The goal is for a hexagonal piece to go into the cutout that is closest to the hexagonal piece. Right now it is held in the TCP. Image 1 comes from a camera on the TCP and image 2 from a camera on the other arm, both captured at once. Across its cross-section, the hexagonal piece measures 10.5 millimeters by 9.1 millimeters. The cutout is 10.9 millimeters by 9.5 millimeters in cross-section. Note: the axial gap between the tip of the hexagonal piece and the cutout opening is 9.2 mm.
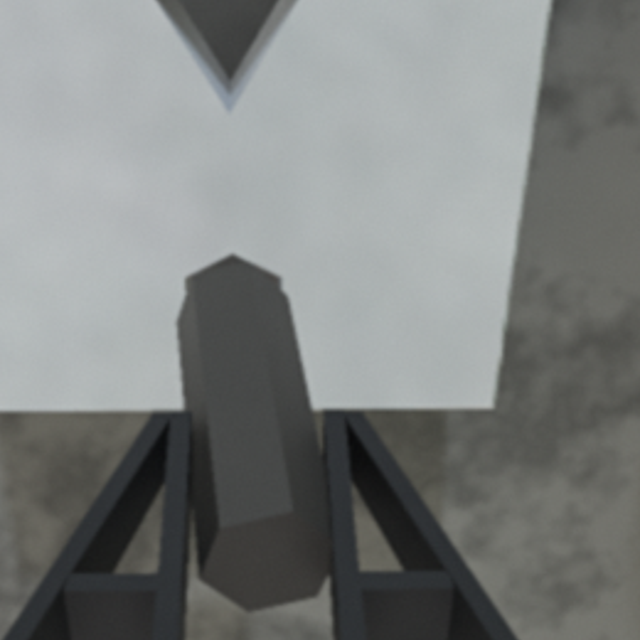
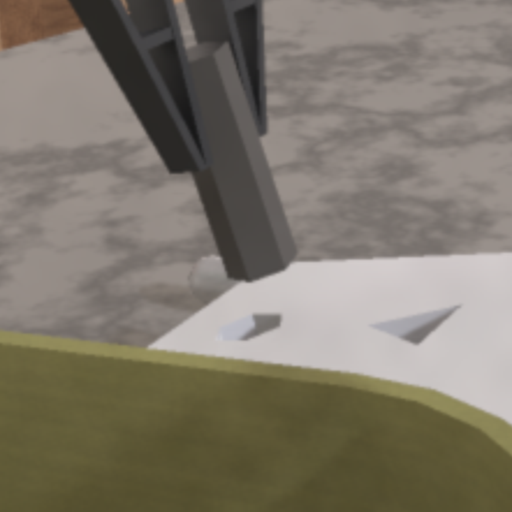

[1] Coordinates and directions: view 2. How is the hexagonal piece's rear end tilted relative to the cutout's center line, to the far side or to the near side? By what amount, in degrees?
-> Near side, 4°
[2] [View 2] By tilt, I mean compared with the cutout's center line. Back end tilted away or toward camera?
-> toward
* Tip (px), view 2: [263, 266]
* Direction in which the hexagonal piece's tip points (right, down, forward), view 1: [-0.10, -0.63, 0.77]
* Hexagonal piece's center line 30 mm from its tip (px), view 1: [267, 543]
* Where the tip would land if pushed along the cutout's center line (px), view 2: [279, 326]
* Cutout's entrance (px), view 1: [233, 300]
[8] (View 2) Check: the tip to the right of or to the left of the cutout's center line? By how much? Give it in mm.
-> Right, 4.1 mm
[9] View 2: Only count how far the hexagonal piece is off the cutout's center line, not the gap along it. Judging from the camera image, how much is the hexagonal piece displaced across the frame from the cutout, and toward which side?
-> 4.1 mm toward the right
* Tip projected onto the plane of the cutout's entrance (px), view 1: [233, 254]
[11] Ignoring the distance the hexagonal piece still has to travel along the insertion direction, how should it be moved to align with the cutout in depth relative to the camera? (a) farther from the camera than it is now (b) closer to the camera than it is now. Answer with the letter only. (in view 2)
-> a
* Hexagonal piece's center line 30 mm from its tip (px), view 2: [195, 67]
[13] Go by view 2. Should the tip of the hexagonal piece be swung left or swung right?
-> It should be swung left.
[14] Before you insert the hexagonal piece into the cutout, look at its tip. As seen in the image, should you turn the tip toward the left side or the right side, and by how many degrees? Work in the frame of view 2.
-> The left side, 4 degrees
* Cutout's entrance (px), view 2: [249, 327]
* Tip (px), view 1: [232, 308]
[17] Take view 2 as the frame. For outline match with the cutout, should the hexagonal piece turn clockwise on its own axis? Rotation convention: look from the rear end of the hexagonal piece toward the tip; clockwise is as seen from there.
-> No
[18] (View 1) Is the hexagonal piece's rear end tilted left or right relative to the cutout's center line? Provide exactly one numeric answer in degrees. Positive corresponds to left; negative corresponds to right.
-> -5
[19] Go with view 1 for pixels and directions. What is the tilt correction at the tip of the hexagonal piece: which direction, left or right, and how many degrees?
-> Right, 5°
